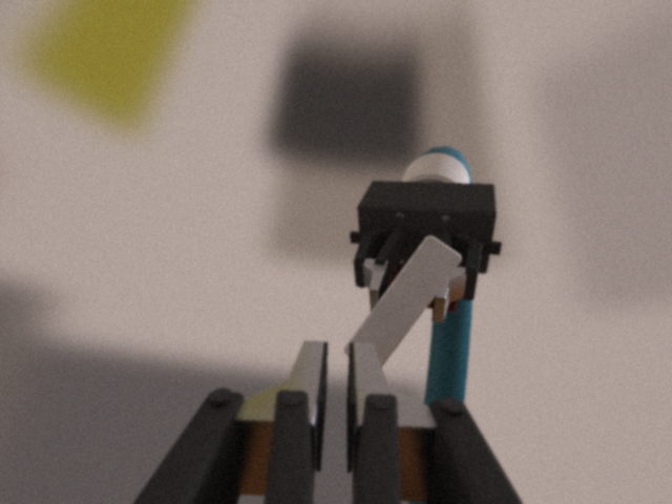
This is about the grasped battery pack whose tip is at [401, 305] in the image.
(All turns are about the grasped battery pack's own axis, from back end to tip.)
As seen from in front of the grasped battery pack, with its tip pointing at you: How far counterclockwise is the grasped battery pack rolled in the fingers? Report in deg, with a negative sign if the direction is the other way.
-29.9
